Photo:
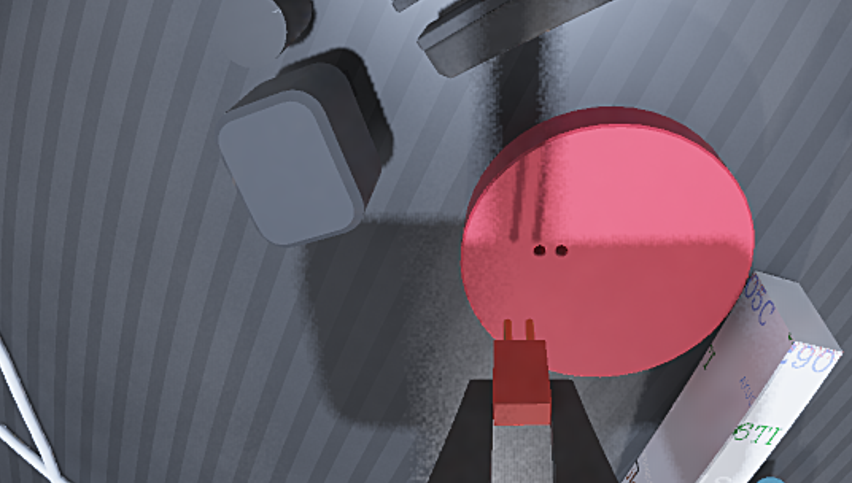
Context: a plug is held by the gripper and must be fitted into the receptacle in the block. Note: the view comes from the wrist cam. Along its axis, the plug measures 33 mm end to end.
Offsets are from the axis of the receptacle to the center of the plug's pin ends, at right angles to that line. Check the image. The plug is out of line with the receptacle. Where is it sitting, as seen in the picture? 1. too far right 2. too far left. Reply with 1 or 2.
2
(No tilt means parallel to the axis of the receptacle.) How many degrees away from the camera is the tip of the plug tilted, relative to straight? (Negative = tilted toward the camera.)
4°
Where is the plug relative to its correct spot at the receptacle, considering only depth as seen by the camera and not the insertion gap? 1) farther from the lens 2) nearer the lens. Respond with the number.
1
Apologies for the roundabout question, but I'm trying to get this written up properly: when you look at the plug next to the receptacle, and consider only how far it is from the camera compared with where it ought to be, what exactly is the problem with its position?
It's too far from the camera
